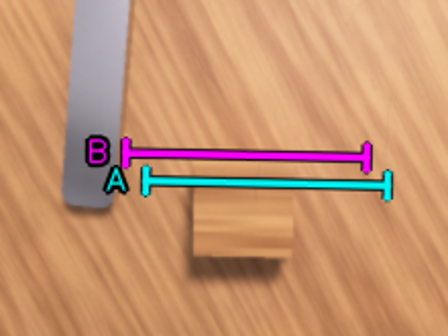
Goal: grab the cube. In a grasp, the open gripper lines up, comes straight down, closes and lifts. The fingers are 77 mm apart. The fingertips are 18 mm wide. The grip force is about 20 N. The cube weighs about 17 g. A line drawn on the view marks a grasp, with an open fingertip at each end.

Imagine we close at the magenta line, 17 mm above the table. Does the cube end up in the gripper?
Yes.
